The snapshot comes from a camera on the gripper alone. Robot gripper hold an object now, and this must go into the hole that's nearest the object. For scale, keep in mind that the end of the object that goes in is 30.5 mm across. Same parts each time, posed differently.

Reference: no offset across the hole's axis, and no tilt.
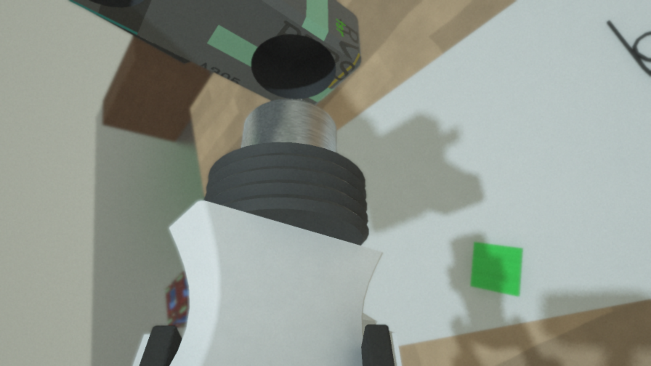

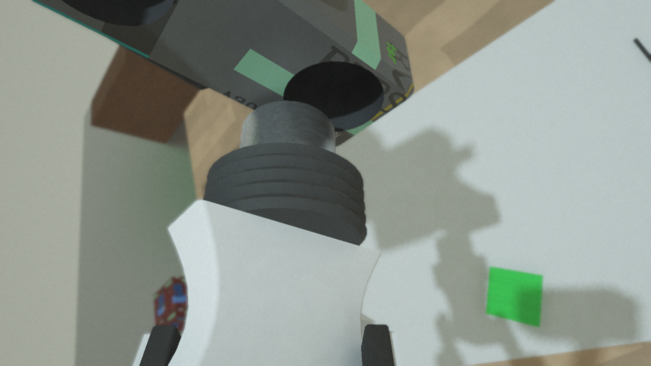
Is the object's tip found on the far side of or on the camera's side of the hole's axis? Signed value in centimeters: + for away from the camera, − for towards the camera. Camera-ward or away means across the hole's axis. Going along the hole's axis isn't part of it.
1.2
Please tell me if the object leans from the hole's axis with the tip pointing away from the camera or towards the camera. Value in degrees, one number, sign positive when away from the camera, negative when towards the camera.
1
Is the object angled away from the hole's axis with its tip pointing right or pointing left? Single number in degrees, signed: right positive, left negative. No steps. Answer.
0
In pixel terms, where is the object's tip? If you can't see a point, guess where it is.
(289, 131)
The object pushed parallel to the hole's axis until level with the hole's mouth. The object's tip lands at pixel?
(289, 125)

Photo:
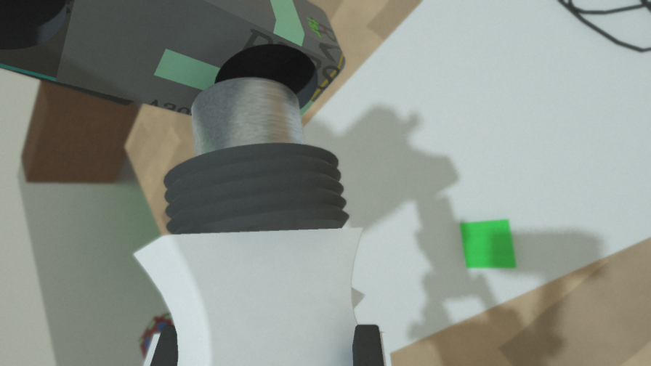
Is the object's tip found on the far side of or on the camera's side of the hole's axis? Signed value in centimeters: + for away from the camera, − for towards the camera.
0.0
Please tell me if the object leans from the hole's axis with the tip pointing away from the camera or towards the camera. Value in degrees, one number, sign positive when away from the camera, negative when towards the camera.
-14
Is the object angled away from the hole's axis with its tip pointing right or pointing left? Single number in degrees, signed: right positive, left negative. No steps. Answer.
5
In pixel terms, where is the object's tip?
(246, 105)
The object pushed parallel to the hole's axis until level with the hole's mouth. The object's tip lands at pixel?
(243, 93)
